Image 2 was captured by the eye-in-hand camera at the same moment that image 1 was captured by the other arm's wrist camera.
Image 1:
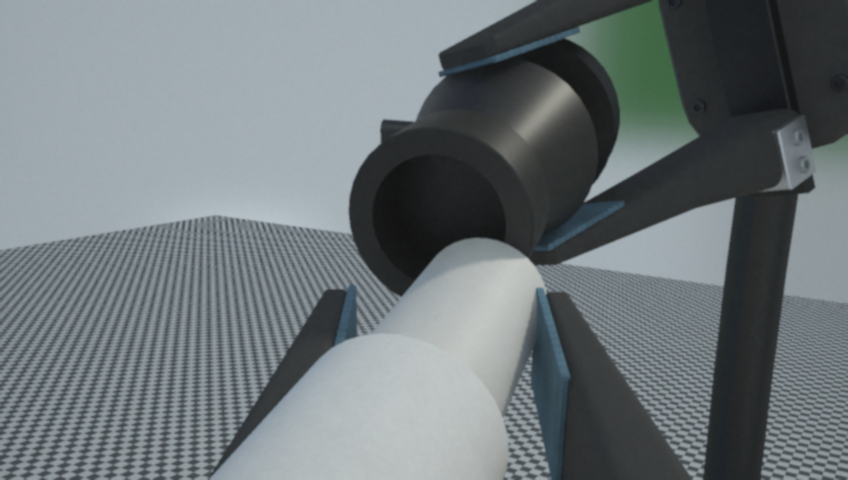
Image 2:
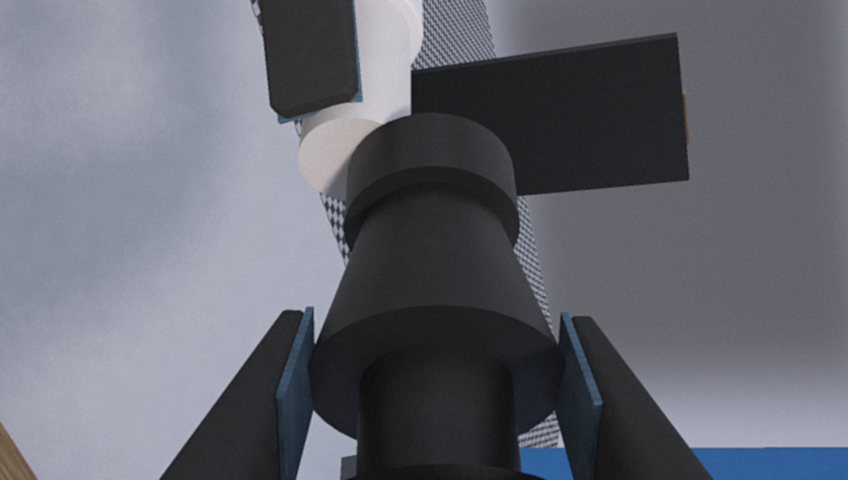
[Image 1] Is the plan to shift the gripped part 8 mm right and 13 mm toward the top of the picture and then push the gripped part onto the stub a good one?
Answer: Not yet. That move goes the wrong way. Shift the gripped part 8 mm right and 13 mm toward the bottom of the picture. Then guide it straight on.
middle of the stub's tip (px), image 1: x=484, y=298
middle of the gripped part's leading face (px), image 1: x=437, y=222
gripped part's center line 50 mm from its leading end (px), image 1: x=504, y=151
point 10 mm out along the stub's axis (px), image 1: x=497, y=276
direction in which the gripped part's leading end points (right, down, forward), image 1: [-0.30, 0.33, -0.89]
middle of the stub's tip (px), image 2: x=354, y=161
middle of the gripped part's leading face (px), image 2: x=430, y=177
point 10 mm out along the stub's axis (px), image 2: x=352, y=198
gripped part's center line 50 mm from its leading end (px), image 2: x=436, y=398
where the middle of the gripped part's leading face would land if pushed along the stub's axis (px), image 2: x=430, y=176
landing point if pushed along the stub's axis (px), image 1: x=437, y=222
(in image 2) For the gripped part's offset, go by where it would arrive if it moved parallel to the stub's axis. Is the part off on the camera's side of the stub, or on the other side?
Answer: the other side
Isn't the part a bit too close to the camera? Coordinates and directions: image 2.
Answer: No
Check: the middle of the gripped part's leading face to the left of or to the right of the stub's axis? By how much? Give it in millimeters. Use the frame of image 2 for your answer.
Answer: right, 15 mm
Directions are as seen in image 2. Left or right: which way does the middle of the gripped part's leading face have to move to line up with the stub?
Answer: left
